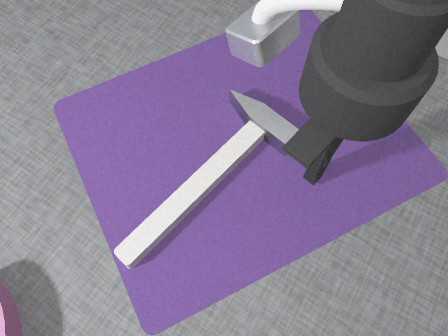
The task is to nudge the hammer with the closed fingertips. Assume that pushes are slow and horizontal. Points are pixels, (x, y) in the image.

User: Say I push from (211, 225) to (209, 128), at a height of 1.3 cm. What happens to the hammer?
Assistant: It slides, and turns clockwise by about 50° (seen from above).
